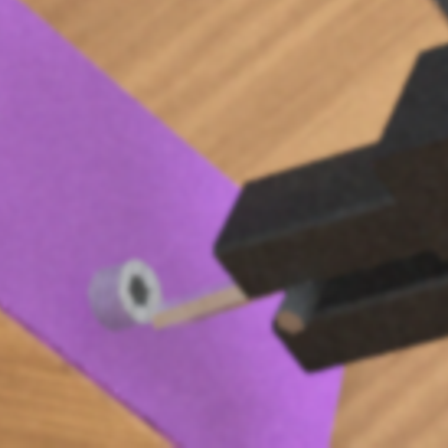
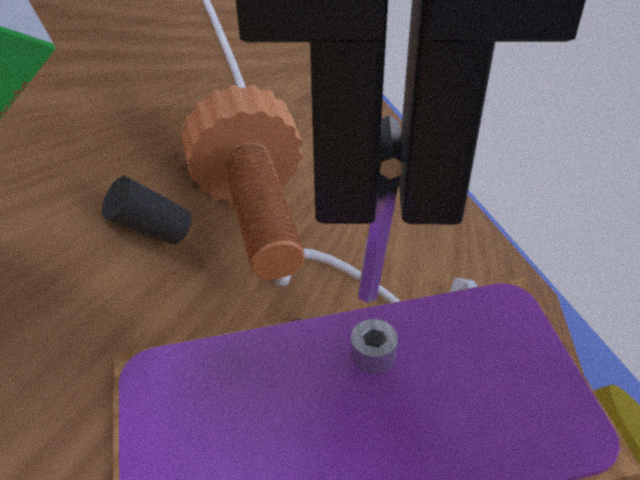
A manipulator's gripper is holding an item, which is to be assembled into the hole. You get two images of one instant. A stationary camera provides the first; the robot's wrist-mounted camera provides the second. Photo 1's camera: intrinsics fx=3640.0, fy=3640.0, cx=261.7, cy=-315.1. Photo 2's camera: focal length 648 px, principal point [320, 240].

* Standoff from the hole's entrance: 7.1 mm
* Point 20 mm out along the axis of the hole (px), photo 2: [377, 285]
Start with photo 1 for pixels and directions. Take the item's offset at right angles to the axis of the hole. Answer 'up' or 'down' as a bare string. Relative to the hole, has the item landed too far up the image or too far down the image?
down
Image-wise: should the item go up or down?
Up
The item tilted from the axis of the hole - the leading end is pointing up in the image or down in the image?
Down
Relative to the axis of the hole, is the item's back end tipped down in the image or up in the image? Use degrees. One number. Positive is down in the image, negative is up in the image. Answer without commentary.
-3
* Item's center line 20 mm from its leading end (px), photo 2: [377, 237]
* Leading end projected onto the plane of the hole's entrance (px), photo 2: [366, 313]
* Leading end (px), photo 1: [160, 319]
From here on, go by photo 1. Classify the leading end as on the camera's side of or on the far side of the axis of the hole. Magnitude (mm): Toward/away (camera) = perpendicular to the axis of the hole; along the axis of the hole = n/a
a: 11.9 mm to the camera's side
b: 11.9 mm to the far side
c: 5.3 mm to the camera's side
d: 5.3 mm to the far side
c
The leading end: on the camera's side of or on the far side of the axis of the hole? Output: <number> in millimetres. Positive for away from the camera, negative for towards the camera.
-5.3
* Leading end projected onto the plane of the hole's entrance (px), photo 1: [131, 327]
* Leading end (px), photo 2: [367, 296]
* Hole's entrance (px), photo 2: [374, 337]
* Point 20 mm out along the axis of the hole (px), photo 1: [221, 267]
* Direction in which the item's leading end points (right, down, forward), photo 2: [-0.08, 0.75, 0.66]
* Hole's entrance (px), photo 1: [140, 291]
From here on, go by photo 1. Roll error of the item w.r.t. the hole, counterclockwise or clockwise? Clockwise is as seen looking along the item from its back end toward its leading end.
Clockwise
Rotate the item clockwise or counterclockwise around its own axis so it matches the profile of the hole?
Counterclockwise
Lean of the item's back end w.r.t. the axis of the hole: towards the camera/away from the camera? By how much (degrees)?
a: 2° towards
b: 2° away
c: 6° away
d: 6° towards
d
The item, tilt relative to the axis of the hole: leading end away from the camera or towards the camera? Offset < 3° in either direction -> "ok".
Away
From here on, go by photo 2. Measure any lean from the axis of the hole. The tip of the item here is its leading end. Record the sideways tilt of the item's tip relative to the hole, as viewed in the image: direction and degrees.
Left, 5°
